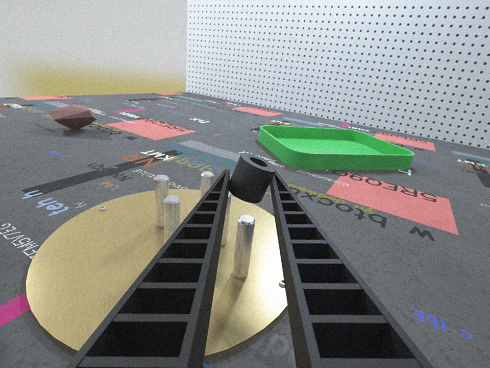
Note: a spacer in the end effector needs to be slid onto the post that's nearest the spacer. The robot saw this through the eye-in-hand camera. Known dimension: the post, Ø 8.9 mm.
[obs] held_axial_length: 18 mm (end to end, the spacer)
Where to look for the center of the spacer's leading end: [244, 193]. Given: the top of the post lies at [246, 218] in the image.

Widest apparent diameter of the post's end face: 14 px
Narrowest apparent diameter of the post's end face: 7 px
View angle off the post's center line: 59°
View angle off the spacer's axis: 67°
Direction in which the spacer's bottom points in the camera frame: [-0.39, 0.85, 0.35]
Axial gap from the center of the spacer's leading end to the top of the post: 1.24 cm
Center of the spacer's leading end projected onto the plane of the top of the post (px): [242, 214]
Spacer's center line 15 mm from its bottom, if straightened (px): [247, 165]
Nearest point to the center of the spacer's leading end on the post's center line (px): [249, 196]
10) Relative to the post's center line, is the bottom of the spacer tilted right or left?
Left
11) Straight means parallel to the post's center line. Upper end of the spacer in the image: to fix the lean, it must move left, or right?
left
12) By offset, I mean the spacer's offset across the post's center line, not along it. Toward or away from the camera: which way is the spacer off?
Away from the camera
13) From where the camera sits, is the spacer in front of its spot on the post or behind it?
behind
